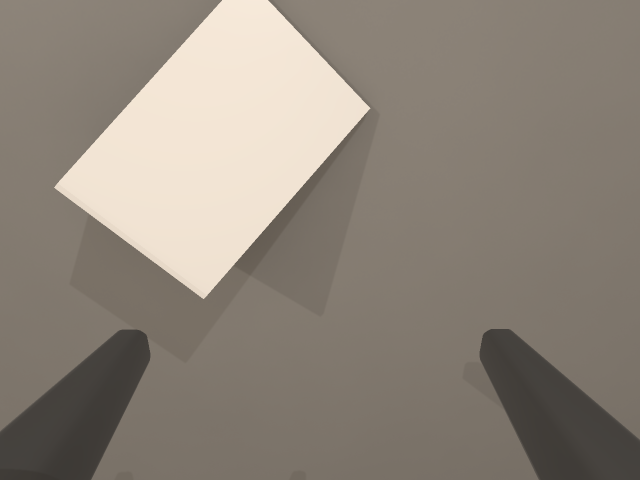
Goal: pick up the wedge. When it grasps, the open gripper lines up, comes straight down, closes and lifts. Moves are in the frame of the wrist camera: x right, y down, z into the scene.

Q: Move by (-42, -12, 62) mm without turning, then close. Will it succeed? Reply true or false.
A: false

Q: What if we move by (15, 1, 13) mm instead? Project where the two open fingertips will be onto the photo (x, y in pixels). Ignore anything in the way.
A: (228, 336) and (519, 335)

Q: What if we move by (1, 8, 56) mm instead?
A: (218, 327) and (423, 327)

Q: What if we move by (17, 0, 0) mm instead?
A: (225, 345) and (556, 344)

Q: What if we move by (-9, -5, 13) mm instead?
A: (133, 313) and (423, 312)
